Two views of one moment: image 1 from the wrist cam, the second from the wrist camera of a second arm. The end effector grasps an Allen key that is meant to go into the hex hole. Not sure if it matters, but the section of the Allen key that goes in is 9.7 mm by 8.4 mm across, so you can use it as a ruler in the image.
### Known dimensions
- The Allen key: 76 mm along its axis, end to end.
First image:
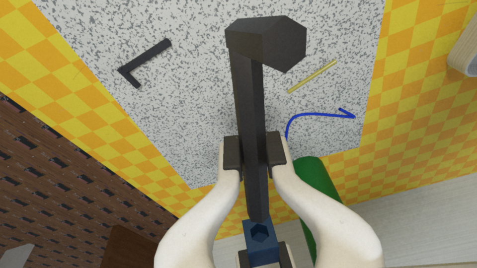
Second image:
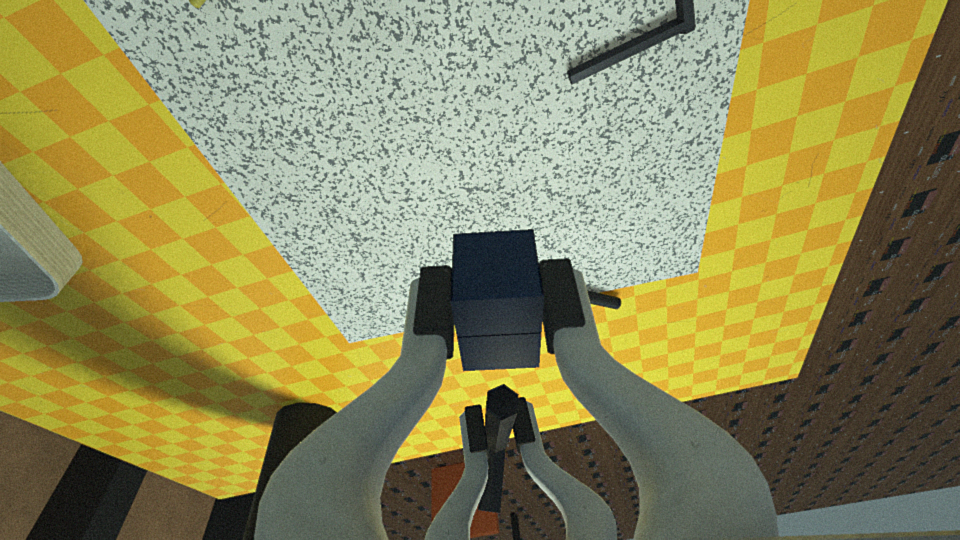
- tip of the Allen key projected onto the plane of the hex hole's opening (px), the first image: [261, 238]
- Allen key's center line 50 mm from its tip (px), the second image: [497, 433]
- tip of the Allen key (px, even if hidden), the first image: [258, 215]
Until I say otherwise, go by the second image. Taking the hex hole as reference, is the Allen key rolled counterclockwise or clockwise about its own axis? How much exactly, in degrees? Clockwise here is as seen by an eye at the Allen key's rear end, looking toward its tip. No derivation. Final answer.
counterclockwise, 8 deg
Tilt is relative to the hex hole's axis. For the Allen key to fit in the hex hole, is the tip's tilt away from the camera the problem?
No
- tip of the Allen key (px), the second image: [502, 401]
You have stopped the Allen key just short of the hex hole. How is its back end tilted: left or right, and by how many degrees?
Left, 3°
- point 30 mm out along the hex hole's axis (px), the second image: [502, 399]
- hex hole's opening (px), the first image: [259, 232]
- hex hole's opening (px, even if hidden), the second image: [499, 336]
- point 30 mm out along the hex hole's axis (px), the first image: [255, 204]
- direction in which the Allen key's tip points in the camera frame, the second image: [-0.01, -0.49, -0.87]
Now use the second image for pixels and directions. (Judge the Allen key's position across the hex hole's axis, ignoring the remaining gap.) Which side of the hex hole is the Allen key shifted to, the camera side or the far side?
The camera side, 3.0 mm.
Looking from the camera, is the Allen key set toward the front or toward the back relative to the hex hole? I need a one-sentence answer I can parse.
It is set toward the front.
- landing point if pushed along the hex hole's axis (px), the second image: [499, 347]
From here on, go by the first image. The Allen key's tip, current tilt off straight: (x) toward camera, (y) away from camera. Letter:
x
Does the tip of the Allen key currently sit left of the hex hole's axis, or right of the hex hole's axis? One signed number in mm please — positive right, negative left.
+0.5
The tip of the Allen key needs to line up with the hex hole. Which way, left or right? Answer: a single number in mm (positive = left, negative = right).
+0.5
